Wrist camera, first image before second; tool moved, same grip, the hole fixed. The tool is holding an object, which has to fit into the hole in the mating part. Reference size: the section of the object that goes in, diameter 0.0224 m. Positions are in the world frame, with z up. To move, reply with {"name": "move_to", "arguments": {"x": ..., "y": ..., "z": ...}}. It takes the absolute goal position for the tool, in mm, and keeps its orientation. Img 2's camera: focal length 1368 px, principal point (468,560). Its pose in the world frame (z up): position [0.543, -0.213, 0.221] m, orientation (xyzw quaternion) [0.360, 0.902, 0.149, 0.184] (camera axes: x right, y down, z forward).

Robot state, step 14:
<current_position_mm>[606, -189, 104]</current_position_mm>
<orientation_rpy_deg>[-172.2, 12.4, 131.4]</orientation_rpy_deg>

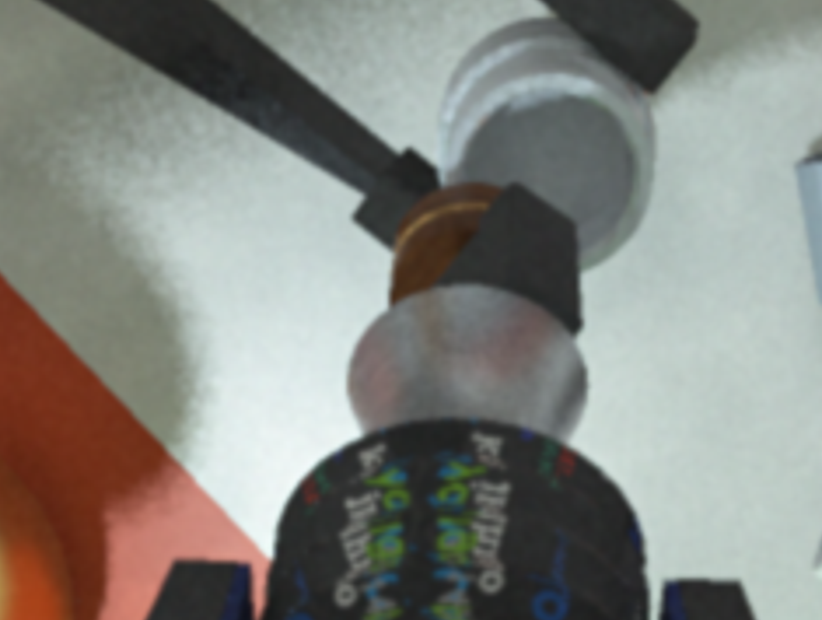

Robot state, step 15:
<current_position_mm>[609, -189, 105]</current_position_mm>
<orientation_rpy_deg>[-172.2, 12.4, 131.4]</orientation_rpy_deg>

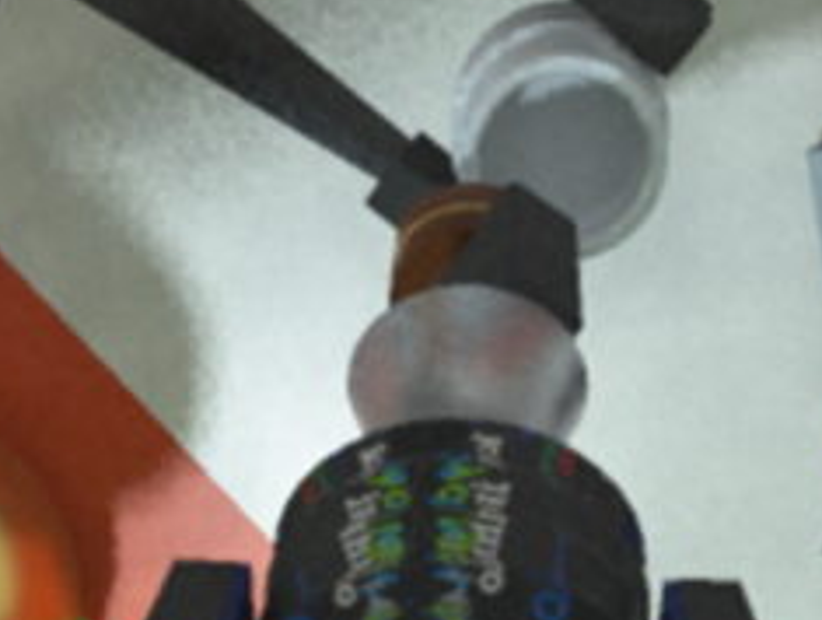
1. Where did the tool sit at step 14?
[606, -189, 104]
